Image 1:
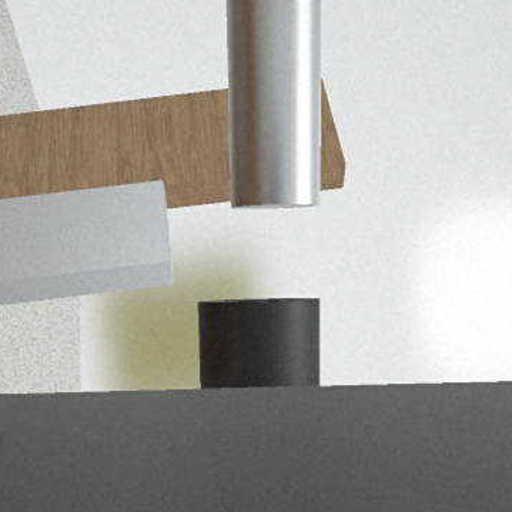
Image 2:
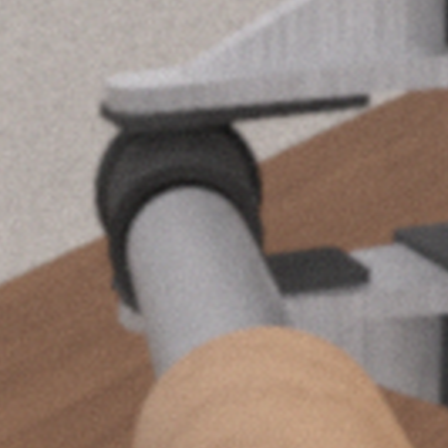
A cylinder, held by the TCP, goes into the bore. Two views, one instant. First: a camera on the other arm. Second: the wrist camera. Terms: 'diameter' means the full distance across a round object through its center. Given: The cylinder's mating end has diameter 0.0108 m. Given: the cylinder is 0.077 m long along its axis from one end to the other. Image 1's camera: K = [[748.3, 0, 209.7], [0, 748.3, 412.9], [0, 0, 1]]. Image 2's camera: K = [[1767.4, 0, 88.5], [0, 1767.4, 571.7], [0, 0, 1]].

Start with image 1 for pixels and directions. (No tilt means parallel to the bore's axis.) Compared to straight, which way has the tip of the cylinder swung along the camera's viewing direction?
Away from the camera
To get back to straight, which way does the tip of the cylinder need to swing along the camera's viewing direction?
Toward the camera
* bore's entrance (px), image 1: [258, 299]
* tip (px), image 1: [275, 206]
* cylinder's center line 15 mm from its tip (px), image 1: [273, 72]
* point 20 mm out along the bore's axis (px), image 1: [255, 129]
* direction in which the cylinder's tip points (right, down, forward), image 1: [0.03, 0.98, 0.22]
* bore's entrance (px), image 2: [185, 243]
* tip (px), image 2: [188, 249]
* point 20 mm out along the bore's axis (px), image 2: [194, 301]
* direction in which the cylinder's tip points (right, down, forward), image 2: [-0.04, -0.41, 0.91]
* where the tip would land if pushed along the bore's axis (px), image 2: [183, 220]
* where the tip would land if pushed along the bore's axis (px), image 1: [276, 299]
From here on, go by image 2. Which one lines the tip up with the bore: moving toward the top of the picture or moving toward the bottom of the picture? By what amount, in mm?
2.2 mm down
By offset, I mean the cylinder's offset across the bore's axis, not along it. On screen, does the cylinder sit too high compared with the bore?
Yes
